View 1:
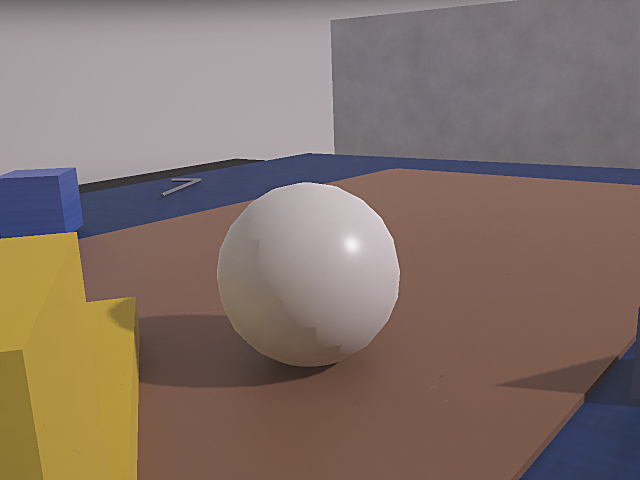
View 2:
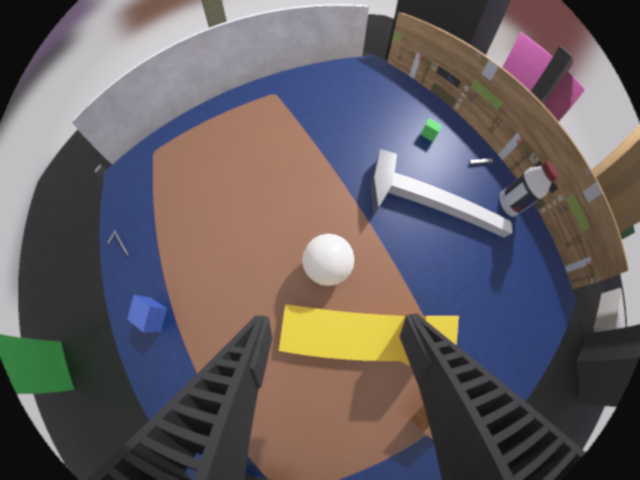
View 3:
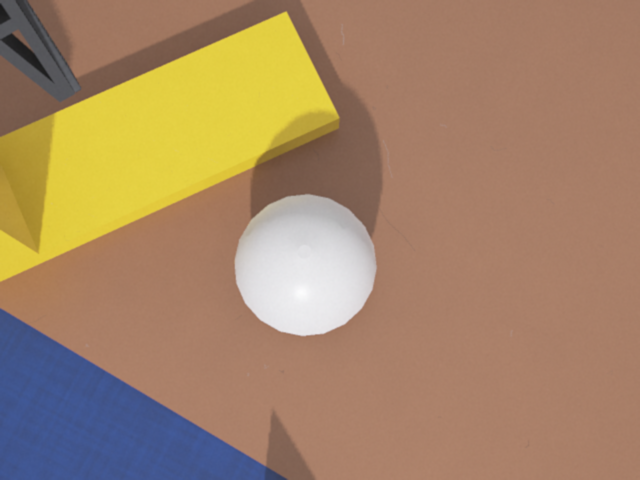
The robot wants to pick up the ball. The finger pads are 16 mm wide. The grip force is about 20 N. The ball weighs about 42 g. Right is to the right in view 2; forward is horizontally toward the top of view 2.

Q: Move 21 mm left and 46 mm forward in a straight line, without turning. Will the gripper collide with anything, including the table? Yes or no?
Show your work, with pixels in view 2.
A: Path of the gripper's tip: (338, 329) to (296, 239)
Height above the table: 125 mm to 125 mm
Nothing is in the way.
Answer: No
